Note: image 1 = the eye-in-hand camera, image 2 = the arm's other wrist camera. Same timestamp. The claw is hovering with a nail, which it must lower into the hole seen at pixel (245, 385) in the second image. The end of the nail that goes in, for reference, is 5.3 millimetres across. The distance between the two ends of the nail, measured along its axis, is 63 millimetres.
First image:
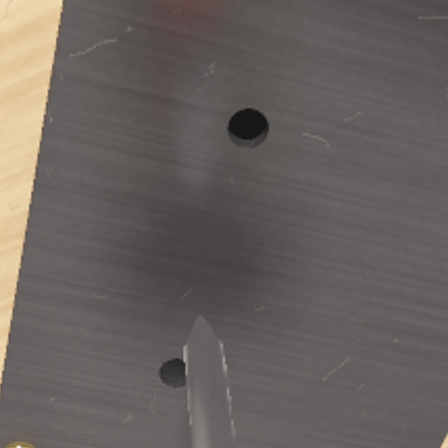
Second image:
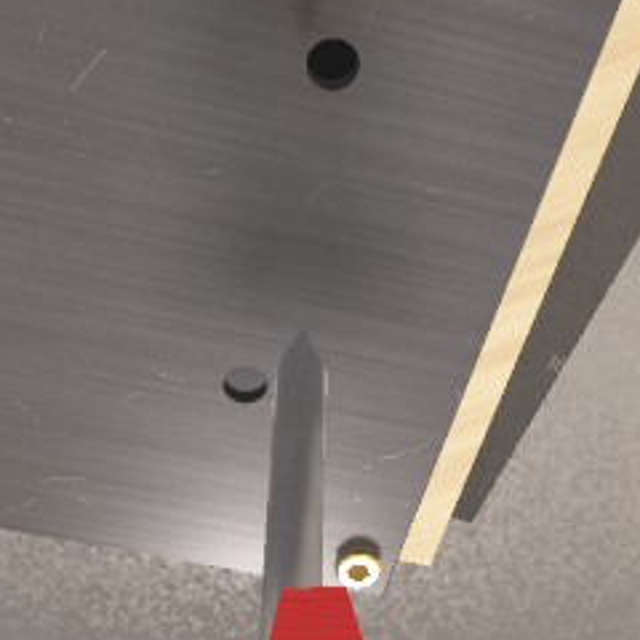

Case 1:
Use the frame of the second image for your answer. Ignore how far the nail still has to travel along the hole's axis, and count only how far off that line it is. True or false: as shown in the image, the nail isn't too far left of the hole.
True

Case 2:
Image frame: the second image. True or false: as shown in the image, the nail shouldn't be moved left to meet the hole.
False

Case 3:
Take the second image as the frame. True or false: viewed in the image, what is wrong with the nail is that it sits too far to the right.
True

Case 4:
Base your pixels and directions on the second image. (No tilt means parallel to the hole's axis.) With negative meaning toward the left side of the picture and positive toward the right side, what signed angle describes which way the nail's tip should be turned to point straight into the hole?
-2°

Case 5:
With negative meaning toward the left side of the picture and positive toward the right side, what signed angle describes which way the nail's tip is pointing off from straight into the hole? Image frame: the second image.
+2°

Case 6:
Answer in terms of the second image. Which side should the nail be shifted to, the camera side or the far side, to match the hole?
The far side, 19 mm.
